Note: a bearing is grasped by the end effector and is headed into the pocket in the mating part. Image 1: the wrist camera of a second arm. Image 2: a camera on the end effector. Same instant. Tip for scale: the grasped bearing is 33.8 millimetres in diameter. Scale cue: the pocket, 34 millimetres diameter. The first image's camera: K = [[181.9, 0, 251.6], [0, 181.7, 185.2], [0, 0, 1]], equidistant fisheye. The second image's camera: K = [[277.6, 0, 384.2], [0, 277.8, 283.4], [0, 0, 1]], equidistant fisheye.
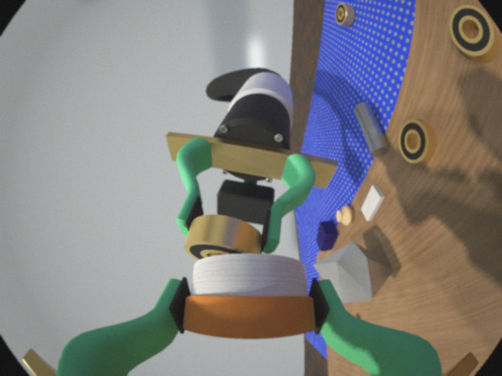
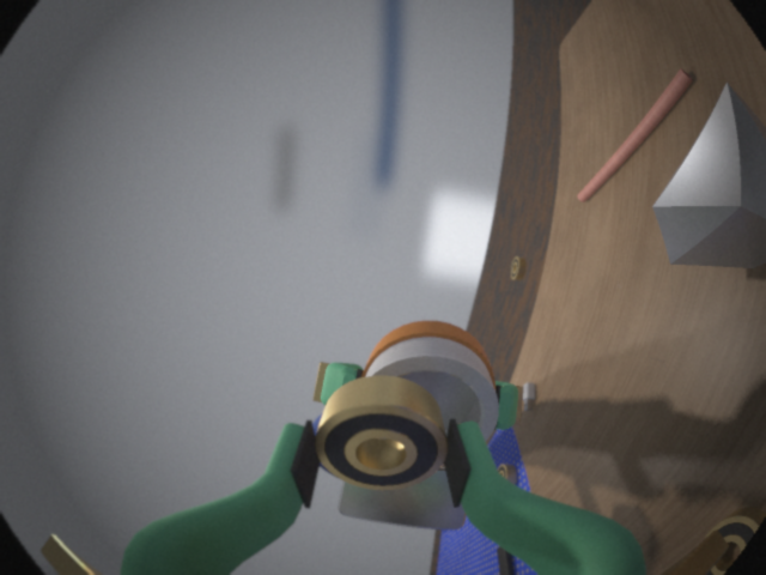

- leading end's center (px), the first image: (220, 258)
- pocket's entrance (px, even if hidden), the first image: (249, 272)
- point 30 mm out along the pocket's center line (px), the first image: (250, 213)
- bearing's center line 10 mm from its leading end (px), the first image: (225, 238)
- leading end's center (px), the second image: (382, 423)
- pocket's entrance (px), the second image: (426, 419)
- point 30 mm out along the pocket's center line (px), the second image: (421, 498)
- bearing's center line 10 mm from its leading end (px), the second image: (381, 448)
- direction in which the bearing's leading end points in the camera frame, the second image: [0.03, -0.23, 0.97]
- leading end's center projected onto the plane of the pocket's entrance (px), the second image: (386, 410)
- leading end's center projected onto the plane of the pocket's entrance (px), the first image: (219, 272)
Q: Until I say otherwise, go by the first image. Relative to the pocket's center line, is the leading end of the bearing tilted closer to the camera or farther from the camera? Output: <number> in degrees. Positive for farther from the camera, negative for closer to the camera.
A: 1
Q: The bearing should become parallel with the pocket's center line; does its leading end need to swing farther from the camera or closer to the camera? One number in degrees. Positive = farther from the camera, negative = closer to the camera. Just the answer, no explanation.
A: -1
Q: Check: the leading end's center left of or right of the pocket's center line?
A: left
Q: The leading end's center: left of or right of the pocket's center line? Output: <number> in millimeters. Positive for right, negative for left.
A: -12.4
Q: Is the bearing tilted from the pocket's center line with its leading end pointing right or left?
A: left
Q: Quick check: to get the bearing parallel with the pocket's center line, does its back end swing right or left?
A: left
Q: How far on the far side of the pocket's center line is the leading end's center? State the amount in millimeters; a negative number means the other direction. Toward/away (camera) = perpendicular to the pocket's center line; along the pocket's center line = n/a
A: 2.8
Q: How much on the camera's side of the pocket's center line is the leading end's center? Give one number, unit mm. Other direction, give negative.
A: -2.8
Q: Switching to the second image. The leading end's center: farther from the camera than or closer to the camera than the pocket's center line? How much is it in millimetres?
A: closer, 1.8 mm
